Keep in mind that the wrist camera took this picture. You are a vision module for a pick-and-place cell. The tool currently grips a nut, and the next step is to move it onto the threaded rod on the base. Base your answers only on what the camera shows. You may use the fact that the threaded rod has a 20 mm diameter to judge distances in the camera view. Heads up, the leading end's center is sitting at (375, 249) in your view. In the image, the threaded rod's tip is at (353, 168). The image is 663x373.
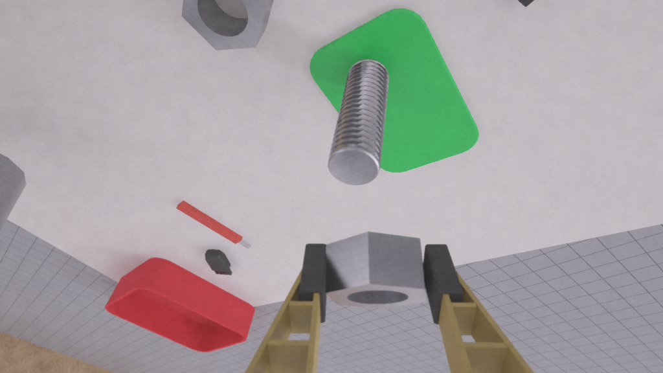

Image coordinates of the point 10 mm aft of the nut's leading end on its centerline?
(376, 277)

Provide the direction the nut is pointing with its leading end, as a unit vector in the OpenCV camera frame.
[0.02, -0.88, 0.47]

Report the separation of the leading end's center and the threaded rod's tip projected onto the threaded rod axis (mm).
23.4

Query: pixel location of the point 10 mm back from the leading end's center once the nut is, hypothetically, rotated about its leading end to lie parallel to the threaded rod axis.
(373, 274)

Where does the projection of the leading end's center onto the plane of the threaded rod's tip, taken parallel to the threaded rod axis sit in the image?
(380, 200)

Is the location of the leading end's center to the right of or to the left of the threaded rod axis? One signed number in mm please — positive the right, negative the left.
11.8

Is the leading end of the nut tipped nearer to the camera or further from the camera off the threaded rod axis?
Nearer

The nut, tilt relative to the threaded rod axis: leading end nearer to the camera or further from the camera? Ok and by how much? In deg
14 degrees nearer

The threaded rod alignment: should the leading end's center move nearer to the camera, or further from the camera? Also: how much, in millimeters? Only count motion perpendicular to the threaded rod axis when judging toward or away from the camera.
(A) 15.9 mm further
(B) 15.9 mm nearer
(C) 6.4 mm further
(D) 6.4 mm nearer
B

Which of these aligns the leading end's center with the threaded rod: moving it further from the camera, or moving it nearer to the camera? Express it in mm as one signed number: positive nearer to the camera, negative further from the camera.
15.9

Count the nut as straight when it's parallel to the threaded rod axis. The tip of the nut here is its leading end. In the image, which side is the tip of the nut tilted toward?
Left

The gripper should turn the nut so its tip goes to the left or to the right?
So the tip goes to the right.

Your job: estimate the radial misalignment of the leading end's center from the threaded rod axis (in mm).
19.9
